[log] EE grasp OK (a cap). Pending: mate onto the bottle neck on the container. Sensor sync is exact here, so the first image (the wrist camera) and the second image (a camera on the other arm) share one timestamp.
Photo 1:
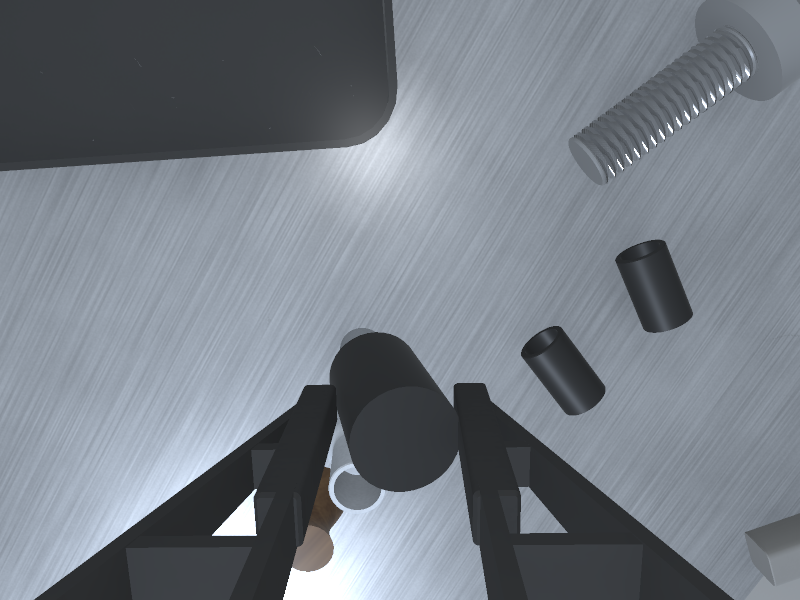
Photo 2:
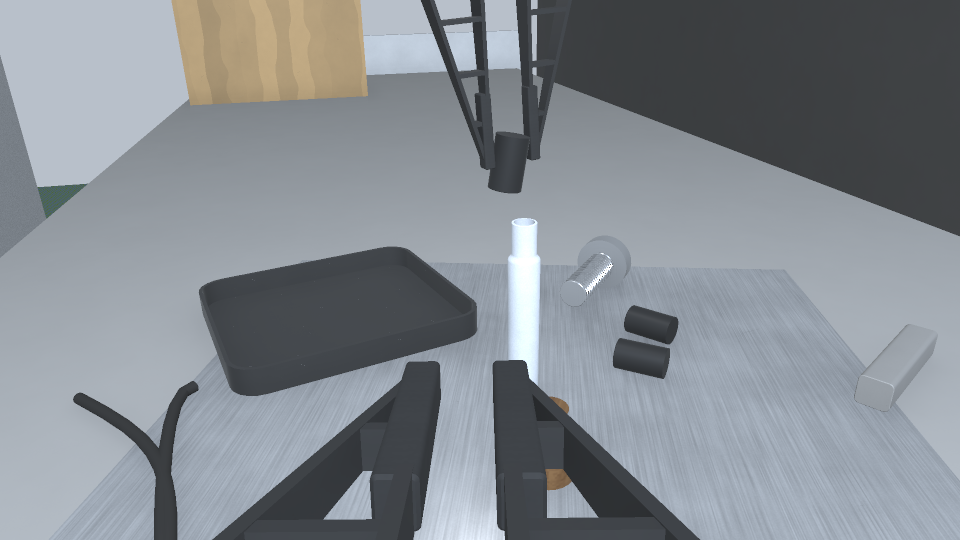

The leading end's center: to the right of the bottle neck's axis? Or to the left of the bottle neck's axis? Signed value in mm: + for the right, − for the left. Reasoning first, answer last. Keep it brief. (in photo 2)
Leading end at (504, 189), bottle neck at (524, 222)
Gap along the axis ≈ 8.9 mm
Pushed straight on, it lands at (504, 205)
Its miss has a component of 20.0 px to the left
Scale that way ≈ 1.93 px/mm
Offset = 20.0 / 1.93 = 10.4 mm
So: -10.4
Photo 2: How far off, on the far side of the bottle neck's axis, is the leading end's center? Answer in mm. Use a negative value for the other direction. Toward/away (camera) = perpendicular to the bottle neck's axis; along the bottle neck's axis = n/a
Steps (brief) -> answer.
Photo 2: leading end at (504, 189), bottle neck at (524, 222)
Photo 1: leading end at (374, 375), bottle neck at (357, 488)
Let g be the gap along the axis, d the offset away from photo 2's camera, and s the offset to the right in photo 2
s ≈ -10.4 mm
In photo 2 it looks 17.5 mm out along the axis: 0.95 g + 0.32 d + 0.01 s = 17.5
In photo 1 it looks -21.9 mm out along the axis: 0.5 g - 0.79 d + 0.37 s = -21.9
Solving: g = 8.9 mm, d = 28.5 mm
So: +28.5
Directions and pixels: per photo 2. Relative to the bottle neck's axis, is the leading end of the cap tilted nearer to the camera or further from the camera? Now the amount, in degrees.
Nearer, 3 degrees
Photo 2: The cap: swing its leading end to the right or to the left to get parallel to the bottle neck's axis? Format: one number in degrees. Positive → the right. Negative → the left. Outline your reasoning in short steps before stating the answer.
Leading end at (504, 189)
20 mm back along its center line: (510, 152)
If it were straight, that would be at (504, 152)
The difference has a component of 6.0 px to the right
At about 1.91 px/mm, that's 6.0 / 1.91 = 3.1 mm
Its back end leans asin(3.1 / 20) = 9° that way, so its leading end points to the left
So: +9
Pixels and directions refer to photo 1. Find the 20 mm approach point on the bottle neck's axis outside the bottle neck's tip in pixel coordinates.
(355, 541)
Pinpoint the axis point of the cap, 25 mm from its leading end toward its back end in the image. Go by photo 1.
(400, 429)
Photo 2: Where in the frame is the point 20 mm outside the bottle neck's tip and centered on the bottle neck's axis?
(524, 183)
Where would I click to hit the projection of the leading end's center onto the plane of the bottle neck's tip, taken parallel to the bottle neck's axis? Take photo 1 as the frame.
(374, 360)
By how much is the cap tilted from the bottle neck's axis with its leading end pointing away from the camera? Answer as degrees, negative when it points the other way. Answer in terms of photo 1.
-1
